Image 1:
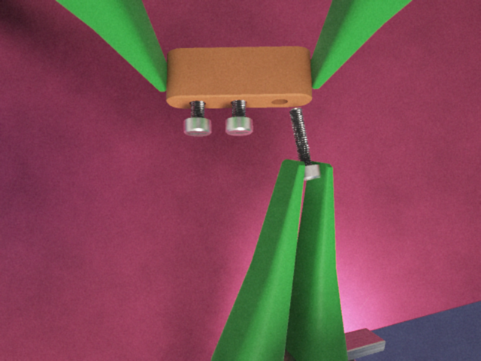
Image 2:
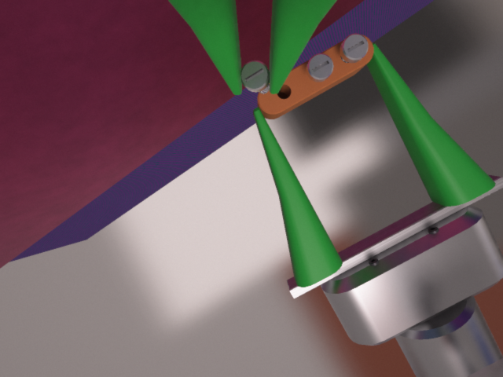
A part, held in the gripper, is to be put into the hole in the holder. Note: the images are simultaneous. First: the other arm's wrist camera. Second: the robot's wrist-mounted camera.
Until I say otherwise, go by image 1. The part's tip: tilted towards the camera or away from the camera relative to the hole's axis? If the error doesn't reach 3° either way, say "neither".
neither
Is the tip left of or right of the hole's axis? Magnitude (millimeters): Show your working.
Tip at (295, 109), hole at (279, 101)
Gap along the axis ≈ 1.4 mm
Pushed straight in, it lands at (295, 106)
Its miss has a component of 15.6 px right
Scale that way ≈ 2.35 px/mm
Offset = 15.6 / 2.35 = 6.6 mm
Answer: right, 6.6 mm
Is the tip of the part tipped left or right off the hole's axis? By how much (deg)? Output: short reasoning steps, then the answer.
Tip at (295, 109)
30 mm back along its center line: (307, 176)
If it were straight, that would be at (297, 177)
The difference has a component of 10.1 px right
At about 2.37 px/mm, that's 10.1 / 2.37 = 4.3 mm
Its rear end leans asin(4.3 / 30) = 8° that way, so its tip points left
Answer: left, 8°
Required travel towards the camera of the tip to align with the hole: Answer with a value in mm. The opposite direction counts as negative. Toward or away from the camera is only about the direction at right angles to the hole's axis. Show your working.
Image 1: tip at (295, 109), hole at (279, 101)
Image 2: tip at (263, 87), hole at (283, 91)
Let g be the gap along the axis, d the offset away from image 1's camera, and s the offset to the right in image 1
s ≈ 6.6 mm
In image 1 it looks 3.6 mm out along the axis: 0.95 g + 0.32 d - 0.01 s = 3.6
In image 2 it looks -9.7 mm across the axis (right is positive): -0.85 d - 0.53 s = -9.7
Solving: g = 1.4 mm, d = 7.3 mm
Answer: 7.3
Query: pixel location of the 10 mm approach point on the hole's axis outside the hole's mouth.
(280, 125)
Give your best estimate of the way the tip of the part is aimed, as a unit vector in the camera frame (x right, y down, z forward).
[-0.16, -0.98, 0.09]
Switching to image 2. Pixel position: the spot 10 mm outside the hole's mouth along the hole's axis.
(285, 87)
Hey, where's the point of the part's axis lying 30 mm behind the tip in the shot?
(254, 75)
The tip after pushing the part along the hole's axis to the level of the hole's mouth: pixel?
(263, 88)
